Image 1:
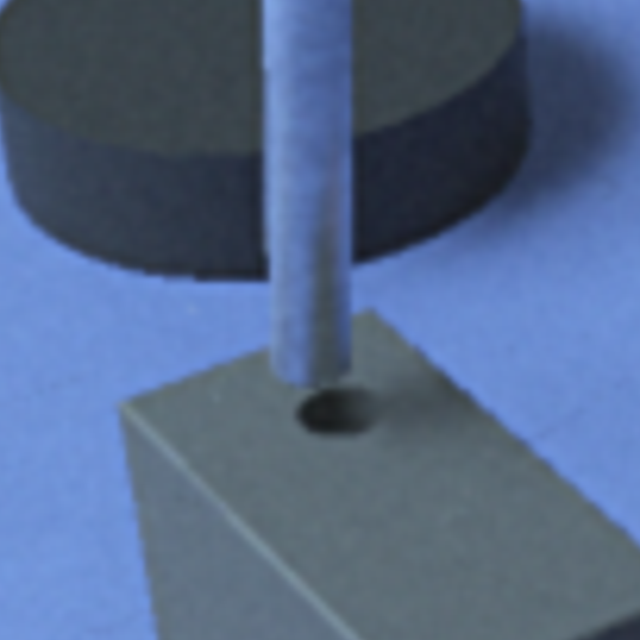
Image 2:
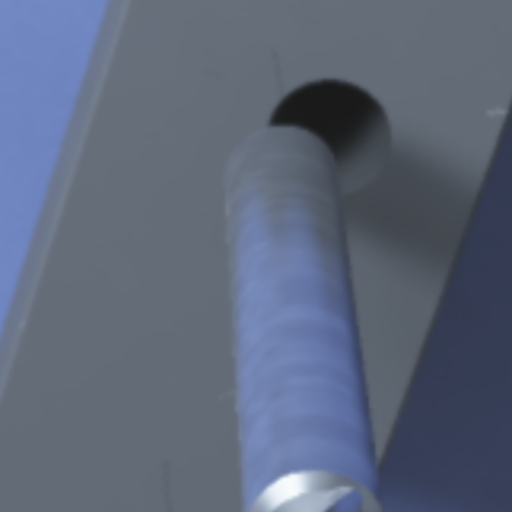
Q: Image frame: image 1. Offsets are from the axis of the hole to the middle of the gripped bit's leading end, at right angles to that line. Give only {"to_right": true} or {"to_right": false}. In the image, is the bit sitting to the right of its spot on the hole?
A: {"to_right": false}
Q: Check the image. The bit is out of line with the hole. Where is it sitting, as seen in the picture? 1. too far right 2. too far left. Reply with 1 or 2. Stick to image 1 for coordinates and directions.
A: 2
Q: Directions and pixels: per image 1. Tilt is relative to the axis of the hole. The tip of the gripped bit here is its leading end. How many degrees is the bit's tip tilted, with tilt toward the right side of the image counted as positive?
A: -6°
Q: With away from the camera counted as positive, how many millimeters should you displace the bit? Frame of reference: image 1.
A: 2 mm
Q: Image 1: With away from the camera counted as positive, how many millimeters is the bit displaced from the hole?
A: -2 mm
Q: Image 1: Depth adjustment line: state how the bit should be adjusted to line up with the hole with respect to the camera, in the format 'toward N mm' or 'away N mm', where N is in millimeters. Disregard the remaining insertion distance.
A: away 2 mm
